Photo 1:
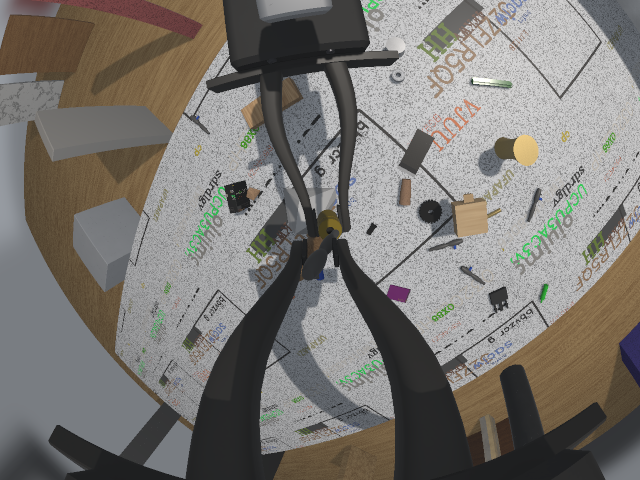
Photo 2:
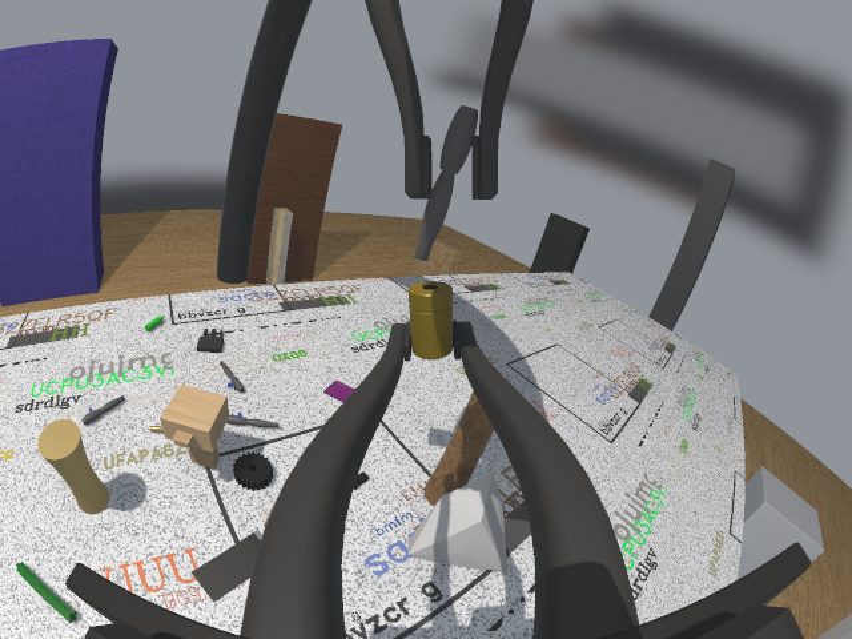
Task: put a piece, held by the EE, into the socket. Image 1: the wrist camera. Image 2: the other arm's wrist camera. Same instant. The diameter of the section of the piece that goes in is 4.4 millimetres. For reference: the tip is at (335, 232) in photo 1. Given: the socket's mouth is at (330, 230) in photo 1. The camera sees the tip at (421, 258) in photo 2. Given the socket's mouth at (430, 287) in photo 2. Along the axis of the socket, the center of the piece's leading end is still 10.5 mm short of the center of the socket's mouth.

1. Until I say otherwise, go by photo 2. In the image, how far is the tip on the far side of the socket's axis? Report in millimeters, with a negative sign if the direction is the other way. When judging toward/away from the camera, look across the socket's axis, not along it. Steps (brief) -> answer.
Photo 2: tip at (421, 258), socket at (430, 287)
Photo 1: tip at (335, 232), socket at (330, 230)
Let g be the gap along the axis, d the offset away from photo 2's camera, and s the offset to the right in photo 2
s ≈ -2.6 mm
In photo 2 it looks 9.4 mm out along the axis: 0.95 g + 0.31 d = 9.4
In photo 1 it looks 2.0 mm out along the axis: 0.33 g + 0.94 d - 0.07 s = 2.0
Solving: g = 10.5 mm, d = -1.7 mm
Answer: -1.7
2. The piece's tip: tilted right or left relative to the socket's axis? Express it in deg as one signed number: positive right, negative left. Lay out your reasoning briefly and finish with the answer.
Tip at (421, 258)
30 mm back along its center line: (450, 167)
If it were straight, that would be at (417, 163)
The difference has a component of 32.4 px right
At about 3.33 px/mm, that's 32.4 / 3.33 = 9.7 mm
Its tail end leans asin(9.7 / 30) = 19° that way, so its tip points left
Answer: -19
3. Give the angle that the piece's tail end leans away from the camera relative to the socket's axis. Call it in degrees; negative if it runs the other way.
-2
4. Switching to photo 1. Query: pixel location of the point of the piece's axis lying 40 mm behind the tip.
(314, 264)
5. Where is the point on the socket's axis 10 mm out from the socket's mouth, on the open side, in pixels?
(331, 236)
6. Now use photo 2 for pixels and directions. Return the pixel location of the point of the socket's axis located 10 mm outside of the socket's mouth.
(429, 258)
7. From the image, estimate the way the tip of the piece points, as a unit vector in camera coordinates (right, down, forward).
[-0.29, 0.87, 0.40]
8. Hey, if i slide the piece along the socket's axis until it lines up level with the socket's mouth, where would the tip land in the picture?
(422, 289)
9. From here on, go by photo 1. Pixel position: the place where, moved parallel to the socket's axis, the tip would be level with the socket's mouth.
(334, 227)
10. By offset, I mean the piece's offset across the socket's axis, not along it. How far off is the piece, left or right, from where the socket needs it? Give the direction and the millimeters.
2.8 mm right
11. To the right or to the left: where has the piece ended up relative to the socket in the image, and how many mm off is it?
To the right, 2.8 mm
